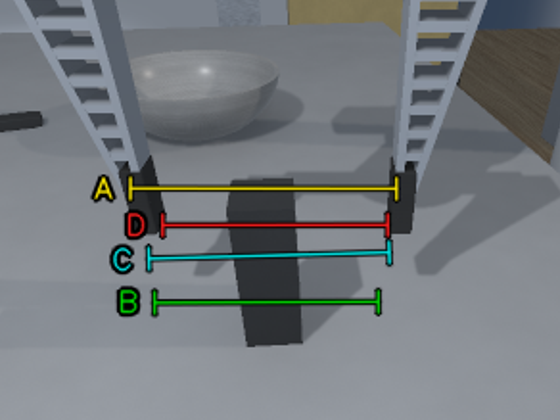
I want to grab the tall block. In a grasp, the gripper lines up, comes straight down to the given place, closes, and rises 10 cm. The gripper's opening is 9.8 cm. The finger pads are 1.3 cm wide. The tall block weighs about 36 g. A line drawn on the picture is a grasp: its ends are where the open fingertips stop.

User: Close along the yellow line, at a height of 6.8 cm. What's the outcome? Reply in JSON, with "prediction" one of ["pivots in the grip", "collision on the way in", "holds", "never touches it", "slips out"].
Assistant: {"prediction": "never touches it"}
